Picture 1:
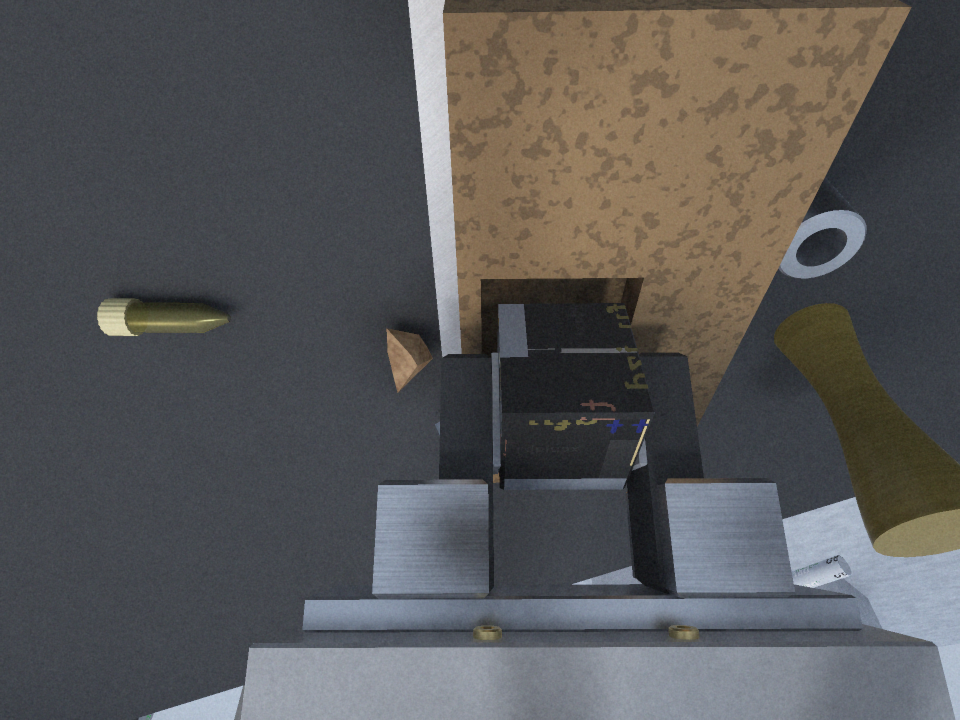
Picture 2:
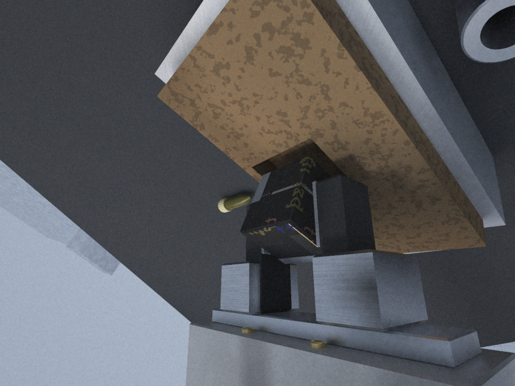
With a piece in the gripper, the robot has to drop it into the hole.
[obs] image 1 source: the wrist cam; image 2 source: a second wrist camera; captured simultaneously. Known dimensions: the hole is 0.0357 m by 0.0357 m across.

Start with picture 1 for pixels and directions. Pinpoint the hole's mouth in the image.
[554, 336]
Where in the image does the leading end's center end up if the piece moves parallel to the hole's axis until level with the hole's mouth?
[554, 339]
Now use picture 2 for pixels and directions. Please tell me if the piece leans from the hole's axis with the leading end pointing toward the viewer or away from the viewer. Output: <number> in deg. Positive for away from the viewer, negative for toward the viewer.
0
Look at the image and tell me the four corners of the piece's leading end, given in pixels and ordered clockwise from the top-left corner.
[266, 174], [309, 155], [347, 192], [301, 205]
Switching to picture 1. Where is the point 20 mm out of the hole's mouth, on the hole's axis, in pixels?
[563, 401]
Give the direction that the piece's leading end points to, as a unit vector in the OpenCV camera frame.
[0.00, -0.74, 0.67]
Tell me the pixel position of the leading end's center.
[554, 344]
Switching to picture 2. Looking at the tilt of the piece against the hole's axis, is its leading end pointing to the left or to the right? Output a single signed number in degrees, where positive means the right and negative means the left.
0
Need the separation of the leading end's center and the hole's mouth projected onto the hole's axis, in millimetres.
1
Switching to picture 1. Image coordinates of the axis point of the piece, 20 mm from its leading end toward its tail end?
[563, 410]
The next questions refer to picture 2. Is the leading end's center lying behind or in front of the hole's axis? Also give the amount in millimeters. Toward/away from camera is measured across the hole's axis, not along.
1 mm behind
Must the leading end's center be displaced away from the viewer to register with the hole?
no
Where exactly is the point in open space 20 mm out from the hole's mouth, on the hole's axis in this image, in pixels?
[293, 215]
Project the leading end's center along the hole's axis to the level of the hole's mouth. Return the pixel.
[306, 180]
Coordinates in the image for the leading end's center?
[305, 183]
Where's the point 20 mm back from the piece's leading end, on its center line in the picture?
[294, 220]
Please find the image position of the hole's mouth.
[304, 179]
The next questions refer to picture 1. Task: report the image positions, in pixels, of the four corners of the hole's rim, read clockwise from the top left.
[480, 279], [644, 277], [614, 383], [482, 383]
